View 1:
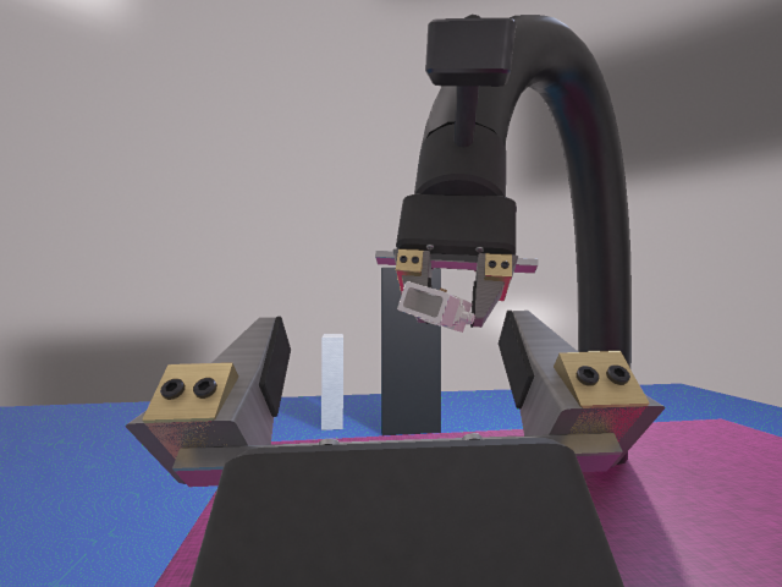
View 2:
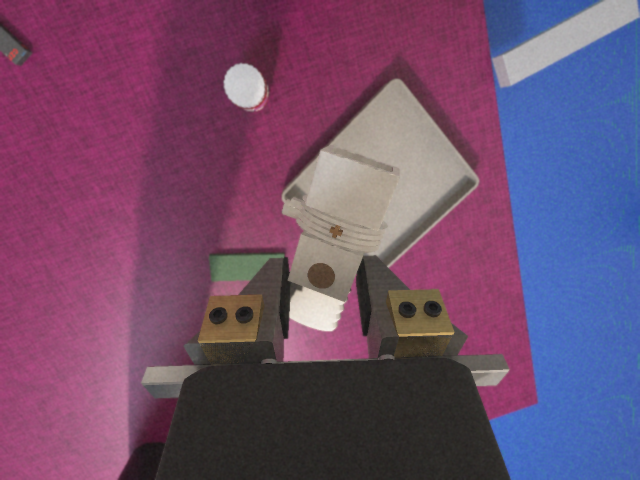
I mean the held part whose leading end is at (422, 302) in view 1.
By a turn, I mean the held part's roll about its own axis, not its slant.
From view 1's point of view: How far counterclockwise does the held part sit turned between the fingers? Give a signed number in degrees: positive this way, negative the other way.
-15

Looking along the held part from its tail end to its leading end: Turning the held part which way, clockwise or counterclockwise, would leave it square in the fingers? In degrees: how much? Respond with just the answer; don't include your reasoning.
15° clockwise

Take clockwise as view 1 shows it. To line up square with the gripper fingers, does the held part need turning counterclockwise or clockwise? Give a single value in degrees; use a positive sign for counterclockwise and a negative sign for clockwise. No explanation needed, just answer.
+15

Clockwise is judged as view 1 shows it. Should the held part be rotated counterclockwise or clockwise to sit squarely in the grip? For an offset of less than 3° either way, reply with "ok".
Counterclockwise
